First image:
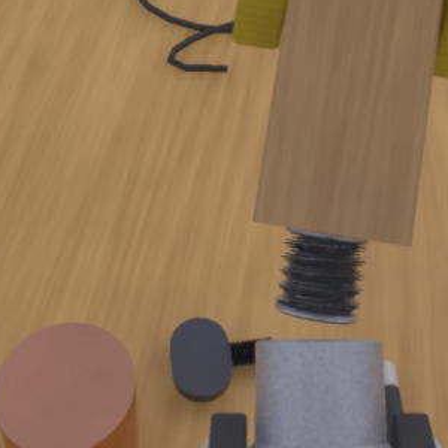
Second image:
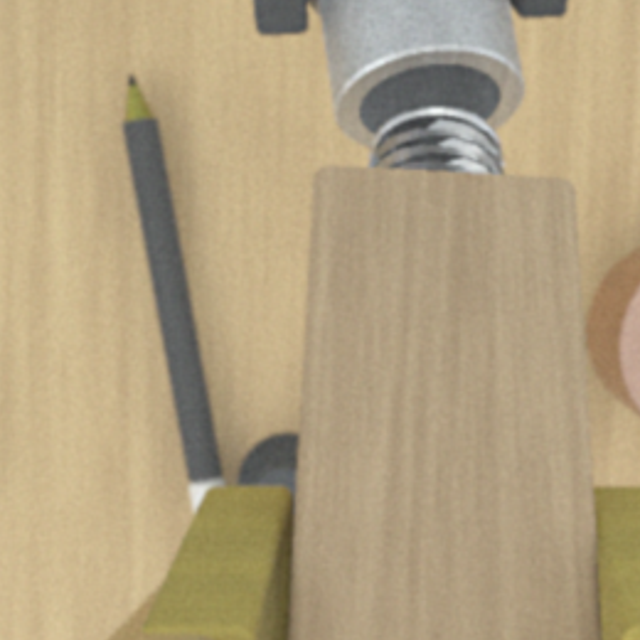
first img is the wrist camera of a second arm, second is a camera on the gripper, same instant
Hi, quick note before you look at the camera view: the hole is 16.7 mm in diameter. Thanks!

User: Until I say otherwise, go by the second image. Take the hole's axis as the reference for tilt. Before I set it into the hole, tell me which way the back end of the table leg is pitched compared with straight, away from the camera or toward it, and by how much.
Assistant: Toward the camera by 13°
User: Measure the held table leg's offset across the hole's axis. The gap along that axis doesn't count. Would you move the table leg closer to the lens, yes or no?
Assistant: Yes
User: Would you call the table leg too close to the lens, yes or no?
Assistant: No
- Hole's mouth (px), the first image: [318, 340]
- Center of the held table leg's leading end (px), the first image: [315, 315]
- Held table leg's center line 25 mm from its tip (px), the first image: [335, 179]
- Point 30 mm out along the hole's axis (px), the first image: [315, 174]
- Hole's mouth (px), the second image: [430, 105]
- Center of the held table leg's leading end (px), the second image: [436, 149]
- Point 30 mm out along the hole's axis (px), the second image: [467, 341]
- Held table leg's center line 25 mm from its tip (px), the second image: [436, 324]
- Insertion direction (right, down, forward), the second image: [-0.14, -0.93, 0.33]
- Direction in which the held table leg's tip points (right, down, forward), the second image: [0.00, -0.86, 0.52]
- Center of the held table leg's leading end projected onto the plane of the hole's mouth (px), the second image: [431, 117]
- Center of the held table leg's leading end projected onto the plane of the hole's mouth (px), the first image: [316, 340]
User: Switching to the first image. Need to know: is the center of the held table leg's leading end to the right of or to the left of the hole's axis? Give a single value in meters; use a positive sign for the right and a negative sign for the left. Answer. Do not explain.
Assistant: -0.0005
